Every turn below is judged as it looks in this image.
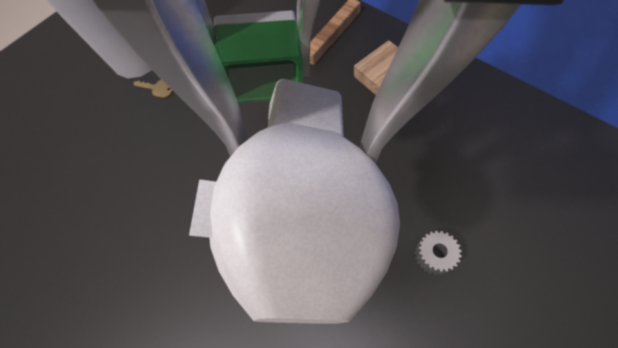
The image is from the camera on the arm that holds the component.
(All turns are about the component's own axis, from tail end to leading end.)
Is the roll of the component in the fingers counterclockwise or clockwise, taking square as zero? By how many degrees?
17° clockwise
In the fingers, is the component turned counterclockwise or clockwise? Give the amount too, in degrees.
17° clockwise
